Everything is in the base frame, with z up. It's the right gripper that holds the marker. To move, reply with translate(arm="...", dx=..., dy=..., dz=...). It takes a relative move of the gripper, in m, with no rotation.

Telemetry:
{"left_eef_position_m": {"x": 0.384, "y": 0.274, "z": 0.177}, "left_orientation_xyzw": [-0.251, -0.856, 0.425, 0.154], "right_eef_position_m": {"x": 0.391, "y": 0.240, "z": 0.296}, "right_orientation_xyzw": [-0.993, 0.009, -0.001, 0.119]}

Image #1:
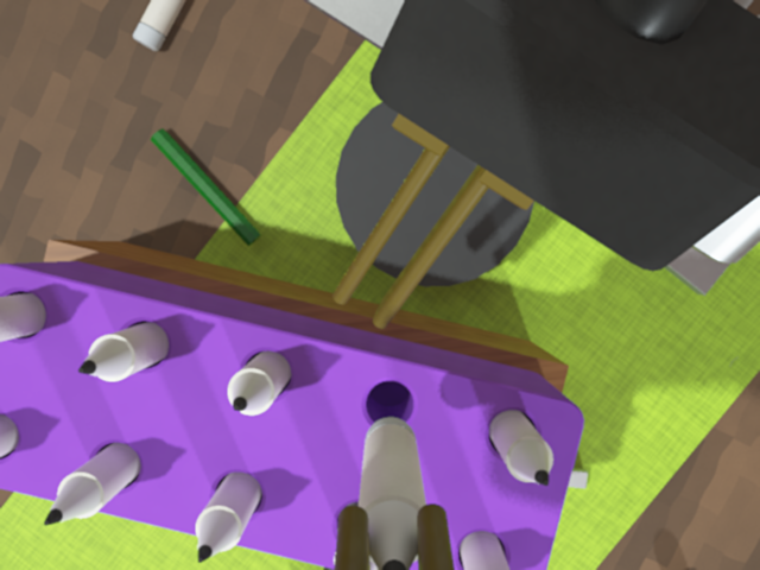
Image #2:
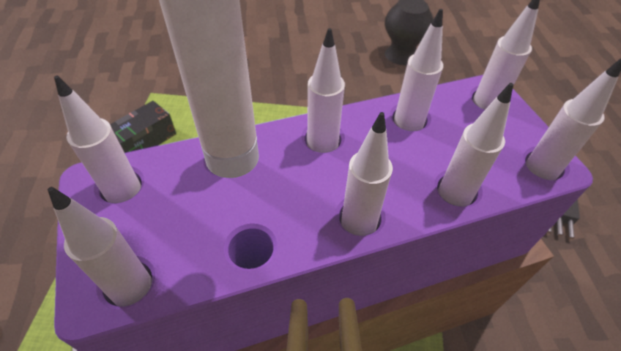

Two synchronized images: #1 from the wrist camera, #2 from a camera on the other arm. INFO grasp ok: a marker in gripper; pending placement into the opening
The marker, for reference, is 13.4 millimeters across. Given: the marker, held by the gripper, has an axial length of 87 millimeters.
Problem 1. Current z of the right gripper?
0.296
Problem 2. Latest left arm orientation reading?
[-0.251, -0.856, 0.425, 0.154]
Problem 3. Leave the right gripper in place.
translate(arm="right", dx=0.000, dy=0.000, dz=0.000)
